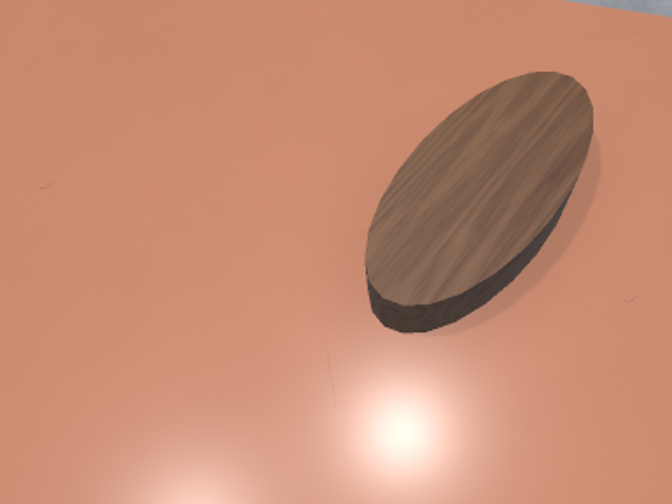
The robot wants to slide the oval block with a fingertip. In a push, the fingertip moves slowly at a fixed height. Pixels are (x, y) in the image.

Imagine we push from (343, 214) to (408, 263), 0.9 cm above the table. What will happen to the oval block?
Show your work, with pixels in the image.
In the image, it goes mostly right.
The center of mass is at (480, 198). Projected to the push's height, it's at (479, 206).
The push's line passes below the center of mass.
Pushing right, below the center of mass, turns it counterclockwise.
Answer: It slides, and turns counterclockwise by about 20° (seen from above).
